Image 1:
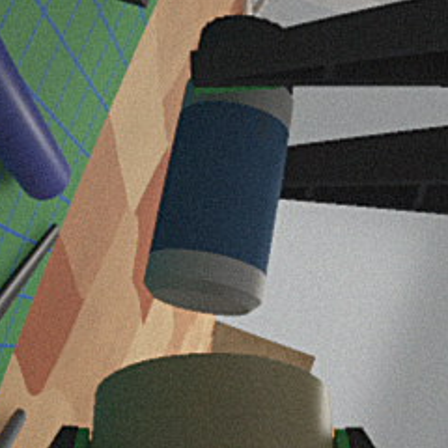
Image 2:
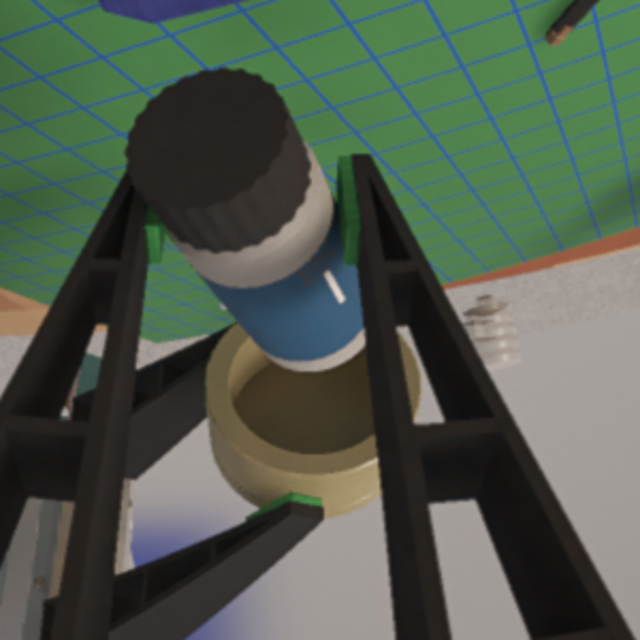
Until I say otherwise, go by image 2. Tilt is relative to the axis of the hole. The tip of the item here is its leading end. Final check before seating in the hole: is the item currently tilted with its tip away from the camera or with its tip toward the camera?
It is tilted with its tip 12° away from the camera.

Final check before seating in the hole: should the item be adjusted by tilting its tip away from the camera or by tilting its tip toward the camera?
It should be adjusted by tilting its tip 12° toward the camera.

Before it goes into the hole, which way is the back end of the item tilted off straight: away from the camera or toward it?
The back end is tilted 12° toward the camera.

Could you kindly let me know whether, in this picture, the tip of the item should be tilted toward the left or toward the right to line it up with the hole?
The tip should be tilted toward the left.

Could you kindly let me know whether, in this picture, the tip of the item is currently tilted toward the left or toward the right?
The tip is tilted toward the right.

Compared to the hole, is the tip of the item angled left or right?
Right.

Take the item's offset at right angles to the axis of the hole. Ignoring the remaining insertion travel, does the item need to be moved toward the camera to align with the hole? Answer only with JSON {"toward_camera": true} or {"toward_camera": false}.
{"toward_camera": true}

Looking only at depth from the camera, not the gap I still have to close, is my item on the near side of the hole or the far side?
It's on the far side.

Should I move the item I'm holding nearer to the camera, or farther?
I should move it nearer.
